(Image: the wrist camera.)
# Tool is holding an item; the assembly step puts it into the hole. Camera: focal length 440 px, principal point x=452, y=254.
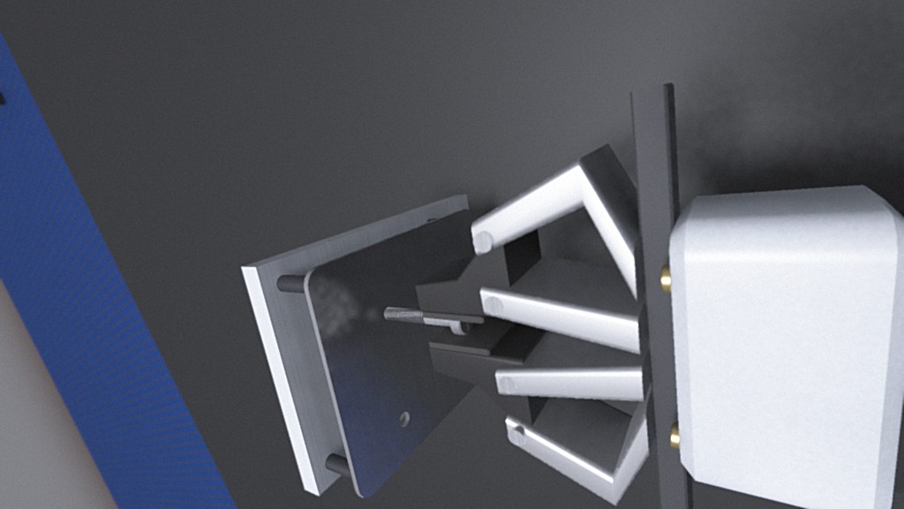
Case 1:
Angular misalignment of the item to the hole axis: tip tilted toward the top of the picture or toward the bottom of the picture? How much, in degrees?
0.0°
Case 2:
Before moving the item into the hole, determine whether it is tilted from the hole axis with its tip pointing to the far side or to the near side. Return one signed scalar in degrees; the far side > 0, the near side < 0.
0.0
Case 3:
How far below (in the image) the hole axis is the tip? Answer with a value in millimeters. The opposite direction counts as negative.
-30.9
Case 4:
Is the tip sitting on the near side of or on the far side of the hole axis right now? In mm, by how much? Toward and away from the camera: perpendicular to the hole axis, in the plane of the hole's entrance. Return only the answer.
21.0 mm to the near side
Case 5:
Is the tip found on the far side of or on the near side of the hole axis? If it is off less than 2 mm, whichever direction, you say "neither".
Near side
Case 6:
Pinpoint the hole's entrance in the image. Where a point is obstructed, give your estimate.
x=404, y=419
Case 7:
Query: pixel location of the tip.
x=388, y=313
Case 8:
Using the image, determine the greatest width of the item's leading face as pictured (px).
13
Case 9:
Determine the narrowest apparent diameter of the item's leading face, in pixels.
9
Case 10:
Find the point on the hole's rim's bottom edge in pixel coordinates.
x=403, y=427
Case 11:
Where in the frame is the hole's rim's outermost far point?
x=409, y=419
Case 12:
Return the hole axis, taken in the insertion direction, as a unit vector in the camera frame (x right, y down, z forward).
[-0.83, 0.00, 0.56]
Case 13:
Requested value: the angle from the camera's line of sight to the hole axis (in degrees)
52.9
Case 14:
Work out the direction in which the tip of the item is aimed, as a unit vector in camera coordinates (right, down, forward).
[-0.83, 0.00, 0.56]
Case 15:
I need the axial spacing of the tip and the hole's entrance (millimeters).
2.1
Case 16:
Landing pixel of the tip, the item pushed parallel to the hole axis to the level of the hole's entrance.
x=383, y=312
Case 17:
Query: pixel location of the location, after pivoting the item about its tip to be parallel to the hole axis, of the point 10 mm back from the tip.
x=414, y=315
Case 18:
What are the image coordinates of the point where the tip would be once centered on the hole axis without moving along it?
x=409, y=420
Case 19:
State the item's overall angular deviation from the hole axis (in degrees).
0.0
